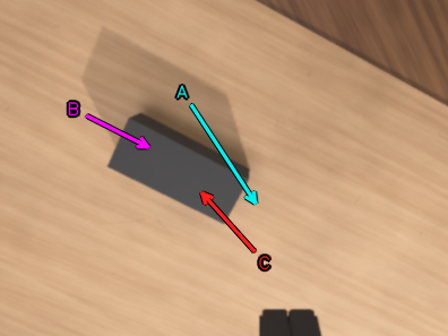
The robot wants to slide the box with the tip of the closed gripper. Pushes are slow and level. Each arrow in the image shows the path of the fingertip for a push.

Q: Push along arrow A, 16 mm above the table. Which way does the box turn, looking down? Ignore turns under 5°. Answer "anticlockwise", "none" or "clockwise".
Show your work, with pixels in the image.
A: The push goes from [191, 105] to [255, 202].
In the image, it goes mostly down.
The center of mass is at [182, 168].
The push's line passes right of the center of mass.
Pushing down, right of the center of mass, turns it clockwise.
Answer: clockwise
